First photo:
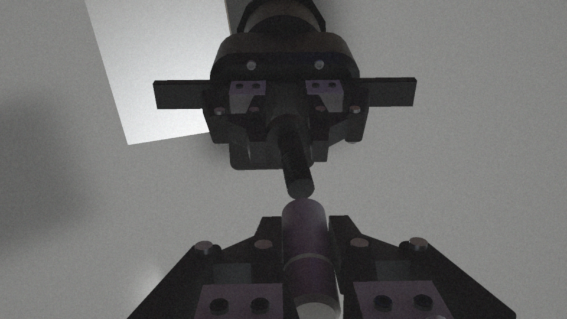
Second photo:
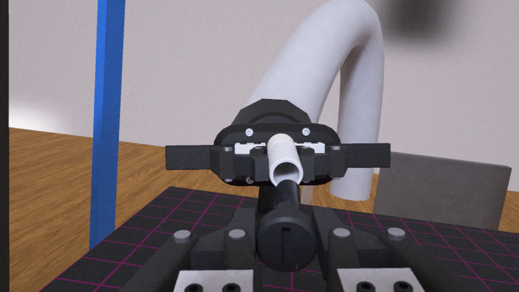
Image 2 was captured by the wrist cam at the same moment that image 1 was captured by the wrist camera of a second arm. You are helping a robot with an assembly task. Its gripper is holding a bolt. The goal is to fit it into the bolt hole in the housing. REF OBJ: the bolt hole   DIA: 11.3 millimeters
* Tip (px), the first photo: (301, 189)
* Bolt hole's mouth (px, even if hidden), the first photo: (303, 214)
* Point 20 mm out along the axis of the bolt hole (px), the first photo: (300, 179)
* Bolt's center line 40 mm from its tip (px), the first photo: (287, 133)
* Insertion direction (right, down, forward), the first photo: [0.02, 0.53, -0.85]
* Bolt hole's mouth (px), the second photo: (286, 174)
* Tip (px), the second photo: (287, 190)
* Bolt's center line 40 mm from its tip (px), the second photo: (285, 245)
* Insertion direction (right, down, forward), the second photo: [-0.01, -0.30, 0.95]
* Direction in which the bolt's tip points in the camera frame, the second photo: [0.08, -0.31, 0.95]
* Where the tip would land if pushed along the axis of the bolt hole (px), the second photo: (285, 180)
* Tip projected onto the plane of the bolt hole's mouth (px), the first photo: (302, 208)
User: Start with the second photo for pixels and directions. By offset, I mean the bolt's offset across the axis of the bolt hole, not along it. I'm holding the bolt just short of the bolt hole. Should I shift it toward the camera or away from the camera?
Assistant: I should shift it toward the camera.
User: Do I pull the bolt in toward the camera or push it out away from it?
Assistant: Pull it in toward the camera, 2 mm.
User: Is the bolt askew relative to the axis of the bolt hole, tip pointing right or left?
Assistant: Right
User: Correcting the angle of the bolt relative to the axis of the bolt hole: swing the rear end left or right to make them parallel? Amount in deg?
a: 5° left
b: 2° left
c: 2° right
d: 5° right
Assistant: d
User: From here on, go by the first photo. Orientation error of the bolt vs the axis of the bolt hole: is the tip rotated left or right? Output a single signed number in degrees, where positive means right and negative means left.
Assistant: 5
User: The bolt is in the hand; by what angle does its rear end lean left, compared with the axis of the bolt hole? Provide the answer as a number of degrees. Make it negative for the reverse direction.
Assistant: 5
